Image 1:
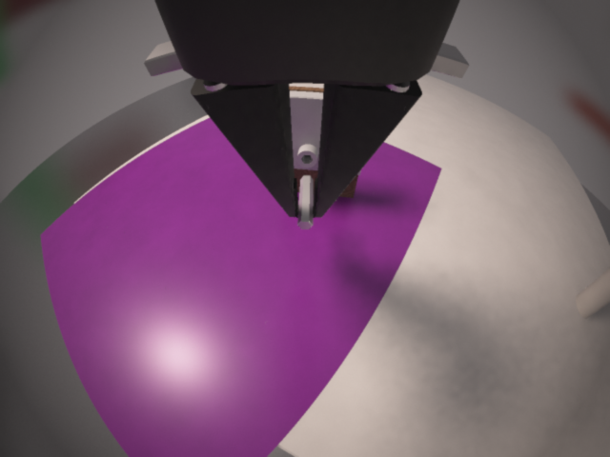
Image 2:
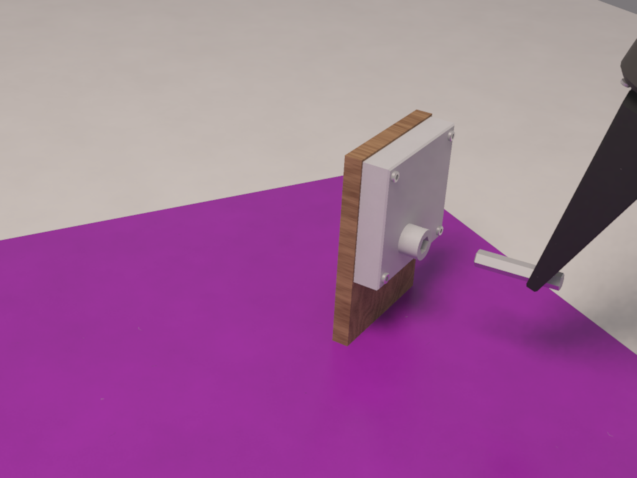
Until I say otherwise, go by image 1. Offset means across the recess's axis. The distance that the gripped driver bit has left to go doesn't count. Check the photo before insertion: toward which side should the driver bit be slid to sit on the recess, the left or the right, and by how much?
The left, 3 mm
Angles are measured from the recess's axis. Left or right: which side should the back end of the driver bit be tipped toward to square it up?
Left
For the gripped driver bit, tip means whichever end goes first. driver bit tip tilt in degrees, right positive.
-5
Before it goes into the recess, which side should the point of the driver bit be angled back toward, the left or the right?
It should be angled back toward the right.
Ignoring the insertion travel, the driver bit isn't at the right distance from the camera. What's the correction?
Move it farther from the camera.
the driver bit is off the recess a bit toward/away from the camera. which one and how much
toward, 1 mm
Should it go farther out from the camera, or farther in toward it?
Farther out from the camera, 1 mm.
